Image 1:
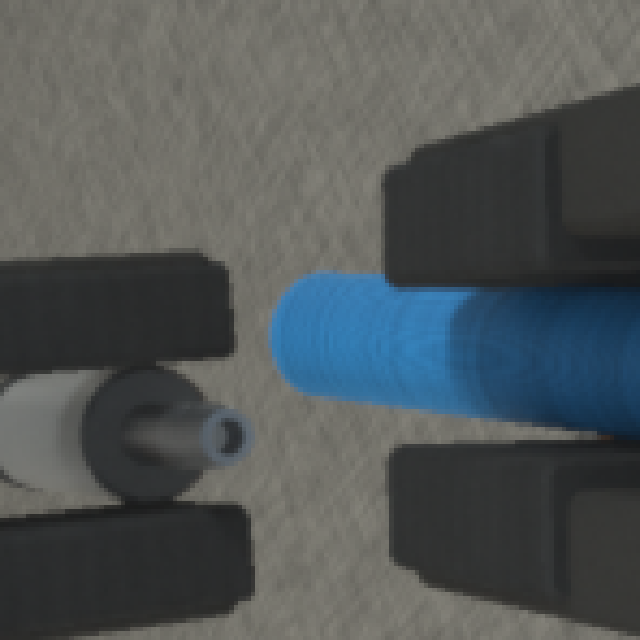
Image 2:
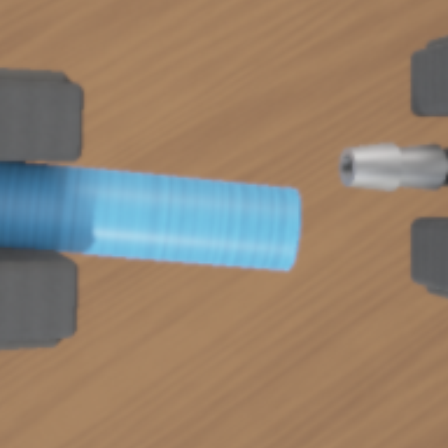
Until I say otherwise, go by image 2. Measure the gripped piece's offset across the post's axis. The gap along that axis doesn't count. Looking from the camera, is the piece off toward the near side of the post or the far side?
Far side

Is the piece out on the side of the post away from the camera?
Yes

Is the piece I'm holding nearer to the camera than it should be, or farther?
It's farther than it should be.

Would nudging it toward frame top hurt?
No

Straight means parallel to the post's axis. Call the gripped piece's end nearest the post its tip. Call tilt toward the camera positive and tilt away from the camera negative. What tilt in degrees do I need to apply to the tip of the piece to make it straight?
-14°

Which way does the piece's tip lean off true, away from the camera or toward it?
Toward

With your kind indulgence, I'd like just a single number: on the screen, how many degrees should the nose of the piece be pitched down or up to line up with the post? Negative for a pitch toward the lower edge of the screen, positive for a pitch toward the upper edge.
+6°

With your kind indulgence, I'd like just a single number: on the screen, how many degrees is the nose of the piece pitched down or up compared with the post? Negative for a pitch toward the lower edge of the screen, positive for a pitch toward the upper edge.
-6°
